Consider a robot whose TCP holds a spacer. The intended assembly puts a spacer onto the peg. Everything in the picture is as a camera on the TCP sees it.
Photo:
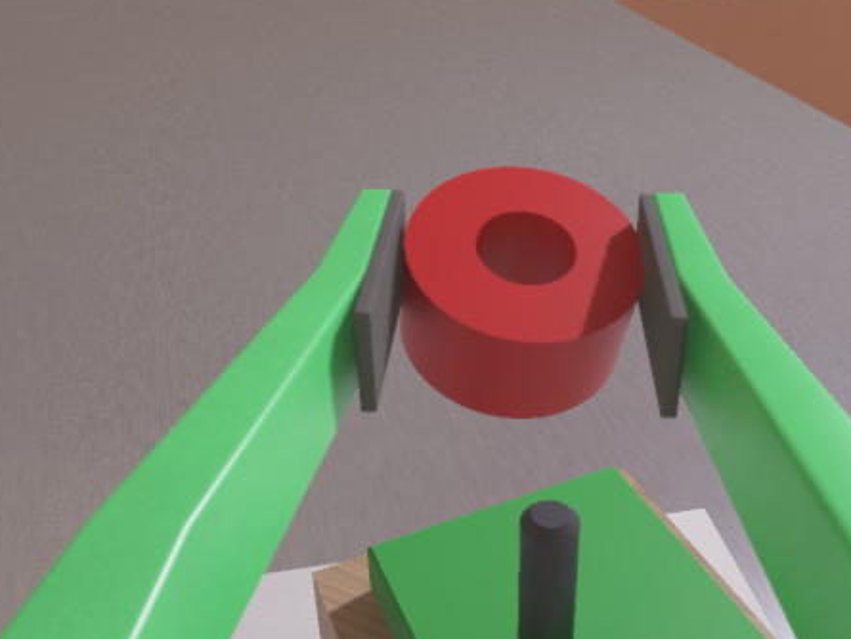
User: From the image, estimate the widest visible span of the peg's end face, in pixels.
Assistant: 39

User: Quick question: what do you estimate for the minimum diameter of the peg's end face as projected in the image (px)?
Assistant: 28

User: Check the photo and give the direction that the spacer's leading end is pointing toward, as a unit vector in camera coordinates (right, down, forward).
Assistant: [-0.11, 0.68, 0.73]

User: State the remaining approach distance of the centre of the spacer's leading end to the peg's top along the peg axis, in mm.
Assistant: 44.1 mm

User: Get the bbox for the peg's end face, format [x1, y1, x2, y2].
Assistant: [530, 499, 569, 527]

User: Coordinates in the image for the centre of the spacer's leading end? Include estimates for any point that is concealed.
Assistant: [510, 326]

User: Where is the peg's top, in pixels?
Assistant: [550, 513]

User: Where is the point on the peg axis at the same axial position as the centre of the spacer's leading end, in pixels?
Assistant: [558, 308]

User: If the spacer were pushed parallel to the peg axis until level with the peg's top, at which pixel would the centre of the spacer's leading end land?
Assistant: [508, 534]

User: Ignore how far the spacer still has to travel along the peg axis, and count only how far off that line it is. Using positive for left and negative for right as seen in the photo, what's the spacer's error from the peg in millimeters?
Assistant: +7.5 mm

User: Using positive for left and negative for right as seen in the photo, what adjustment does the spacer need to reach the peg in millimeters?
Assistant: -7.5 mm

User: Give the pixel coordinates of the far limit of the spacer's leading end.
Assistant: [518, 248]

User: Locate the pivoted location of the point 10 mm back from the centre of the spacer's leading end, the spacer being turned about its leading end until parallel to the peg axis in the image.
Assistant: [510, 271]

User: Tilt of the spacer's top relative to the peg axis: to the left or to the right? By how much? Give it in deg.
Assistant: 7 deg right

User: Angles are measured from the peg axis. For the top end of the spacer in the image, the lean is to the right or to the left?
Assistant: right

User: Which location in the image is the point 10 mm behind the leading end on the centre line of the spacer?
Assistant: [518, 284]

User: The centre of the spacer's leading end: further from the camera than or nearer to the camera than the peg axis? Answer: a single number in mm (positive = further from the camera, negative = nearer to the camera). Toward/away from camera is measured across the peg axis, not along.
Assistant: -5.8

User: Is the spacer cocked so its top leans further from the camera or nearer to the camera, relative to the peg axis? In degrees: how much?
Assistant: 18 deg nearer
